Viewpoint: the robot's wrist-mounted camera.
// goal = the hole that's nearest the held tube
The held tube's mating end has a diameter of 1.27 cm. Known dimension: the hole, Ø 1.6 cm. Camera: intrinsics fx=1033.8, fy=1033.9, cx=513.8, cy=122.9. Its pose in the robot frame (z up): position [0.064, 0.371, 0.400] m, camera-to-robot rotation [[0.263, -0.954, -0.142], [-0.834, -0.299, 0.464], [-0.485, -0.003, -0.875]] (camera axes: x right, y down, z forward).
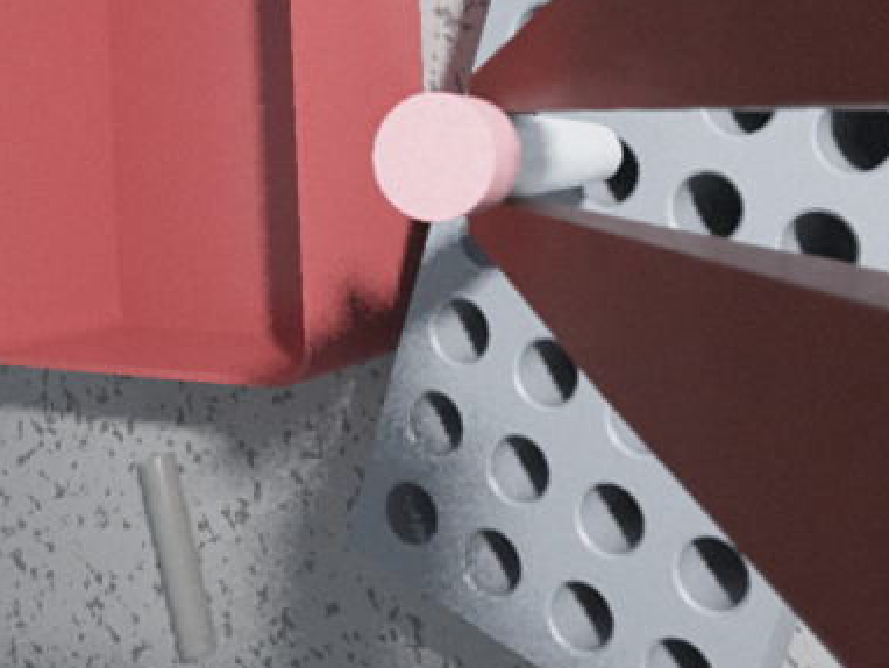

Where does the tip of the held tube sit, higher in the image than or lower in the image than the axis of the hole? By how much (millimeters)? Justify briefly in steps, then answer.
Tip at (592,153), hole at (604,172)
Gap along the axis ≈ 15.4 mm
Pushed straight in, it lands at (620,151)
Its miss has a component of 19.0 px toward the top of the picture
Scale that way ≈ 4.38 px/mm
Offset = 19.0 / 4.38 = 4.3 mm
Answer: 4.3 mm higher
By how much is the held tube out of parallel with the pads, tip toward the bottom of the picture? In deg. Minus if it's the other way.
1
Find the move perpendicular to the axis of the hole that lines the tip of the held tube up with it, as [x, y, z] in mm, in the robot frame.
[-5.7, 2.5, 0.0]
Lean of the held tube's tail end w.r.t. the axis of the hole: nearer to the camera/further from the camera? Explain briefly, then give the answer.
If it were straight, the held tube would be seen about 25° from end-on
It's seen about 11° from end-on
Its tail end leans 25 - 11 = 14° nearer to the camera, so its tip points further from the camera
Answer: nearer
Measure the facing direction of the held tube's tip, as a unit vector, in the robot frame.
[-0.09, 0.23, -0.97]
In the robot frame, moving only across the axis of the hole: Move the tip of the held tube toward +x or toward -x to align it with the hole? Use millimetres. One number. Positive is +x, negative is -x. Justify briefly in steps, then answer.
Move toward the bottom of the picture ≈ 4.3 mm, along [-0.93, -0.38, 0.00]
Move further from the camera ≈ 4.4 mm, along [-0.38, 0.93, 0.00]
x: 4.3 × -0.93 + 4.4 × -0.38 = -5.7 mm
Answer: -5.7
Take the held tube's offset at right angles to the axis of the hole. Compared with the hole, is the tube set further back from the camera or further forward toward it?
Further forward
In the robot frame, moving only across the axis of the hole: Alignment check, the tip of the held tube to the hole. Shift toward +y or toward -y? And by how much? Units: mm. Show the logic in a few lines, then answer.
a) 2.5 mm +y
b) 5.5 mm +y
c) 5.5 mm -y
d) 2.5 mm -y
Move toward the bottom of the picture ≈ 4.3 mm, along [-0.93, -0.38, 0.00]
Move further from the camera ≈ 4.4 mm, along [-0.38, 0.93, 0.00]
y: 4.3 × -0.38 + 4.4 × 0.93 = 2.5 mm
Answer: a
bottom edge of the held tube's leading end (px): (594,179)
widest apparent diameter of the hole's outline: 70 px
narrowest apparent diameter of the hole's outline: 63 px
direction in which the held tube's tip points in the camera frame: [0.26, 0.02, 0.97]
